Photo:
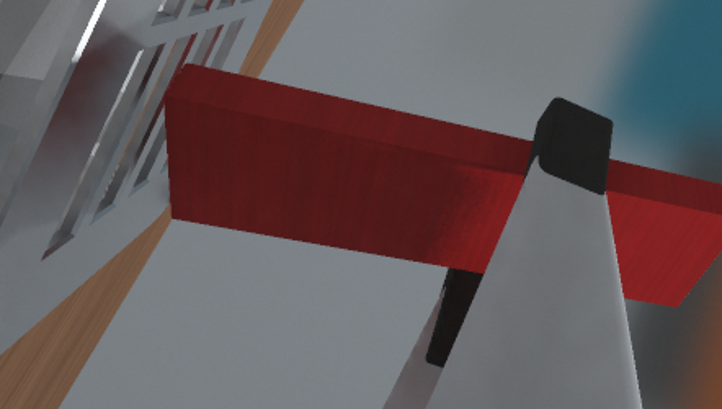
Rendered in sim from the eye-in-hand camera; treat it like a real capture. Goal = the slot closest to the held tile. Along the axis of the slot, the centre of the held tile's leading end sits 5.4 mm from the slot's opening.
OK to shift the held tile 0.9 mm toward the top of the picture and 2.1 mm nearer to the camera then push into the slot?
No. That move goes the wrong way. Swing the held tile's tail end 9° toward the bottom of the picture and 4° further from the camera, pivoting on its tip. Roll it 33° clockwise, as seen from its tail end. Shift the held tile 0.9 mm toward the top of the picture and 2.1 mm further from the camera. Then guide it straight in.

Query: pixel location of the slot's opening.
(145, 126)

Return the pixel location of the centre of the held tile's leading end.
(177, 144)

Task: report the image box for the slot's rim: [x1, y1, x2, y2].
[92, 35, 195, 221]

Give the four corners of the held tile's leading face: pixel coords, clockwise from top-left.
(185, 62), (189, 185), (170, 218), (162, 94)

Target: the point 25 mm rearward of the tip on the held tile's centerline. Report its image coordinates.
(356, 180)

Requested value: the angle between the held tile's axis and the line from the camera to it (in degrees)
74

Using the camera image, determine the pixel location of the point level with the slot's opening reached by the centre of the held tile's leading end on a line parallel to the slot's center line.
(138, 130)

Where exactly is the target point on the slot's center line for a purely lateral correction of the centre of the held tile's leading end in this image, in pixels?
(183, 140)
